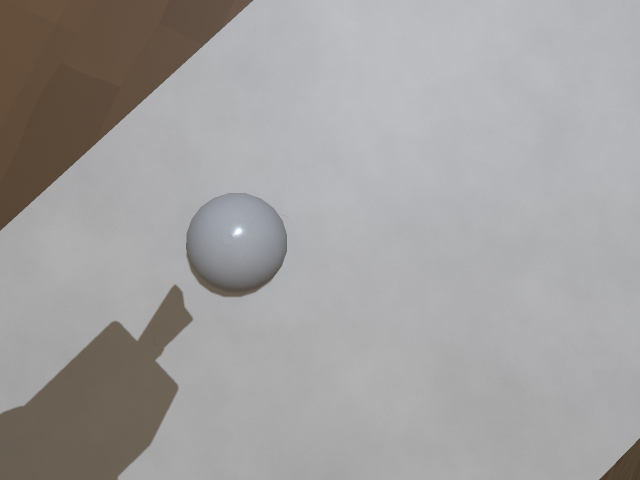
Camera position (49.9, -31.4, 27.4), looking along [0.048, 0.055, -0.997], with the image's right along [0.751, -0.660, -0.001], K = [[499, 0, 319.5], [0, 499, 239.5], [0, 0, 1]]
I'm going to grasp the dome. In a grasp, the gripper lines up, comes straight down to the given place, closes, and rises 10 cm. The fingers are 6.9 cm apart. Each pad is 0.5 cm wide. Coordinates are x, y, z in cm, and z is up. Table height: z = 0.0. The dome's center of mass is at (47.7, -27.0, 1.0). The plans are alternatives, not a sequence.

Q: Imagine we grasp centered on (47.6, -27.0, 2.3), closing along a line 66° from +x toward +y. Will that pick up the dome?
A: No.

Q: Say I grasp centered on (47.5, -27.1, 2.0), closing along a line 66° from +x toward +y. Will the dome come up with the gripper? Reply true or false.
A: false

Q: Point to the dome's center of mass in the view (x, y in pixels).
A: (234, 241)
